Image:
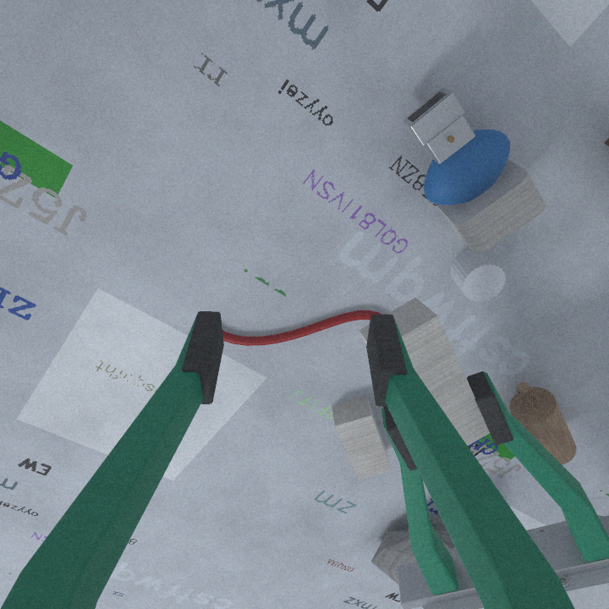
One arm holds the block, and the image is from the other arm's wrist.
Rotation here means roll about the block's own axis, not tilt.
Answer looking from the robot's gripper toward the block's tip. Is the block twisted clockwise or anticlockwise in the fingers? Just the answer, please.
clockwise
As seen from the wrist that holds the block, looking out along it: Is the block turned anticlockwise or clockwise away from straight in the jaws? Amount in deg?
clockwise, 16°
